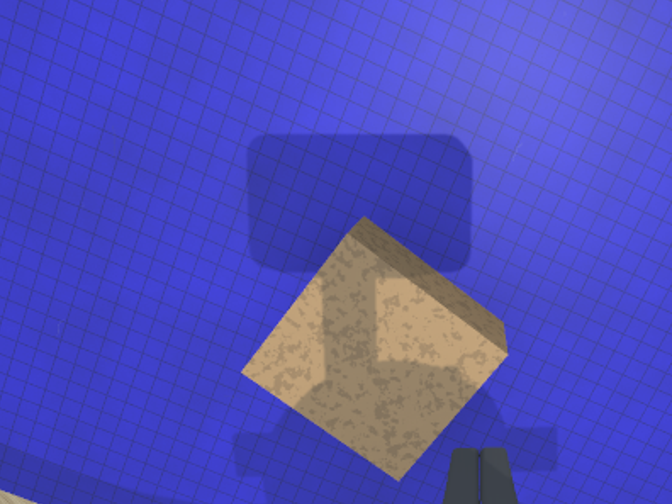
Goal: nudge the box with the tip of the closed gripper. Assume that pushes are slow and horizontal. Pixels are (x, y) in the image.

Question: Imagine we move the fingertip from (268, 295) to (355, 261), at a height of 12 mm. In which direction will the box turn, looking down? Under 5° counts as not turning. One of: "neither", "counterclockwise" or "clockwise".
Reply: clockwise
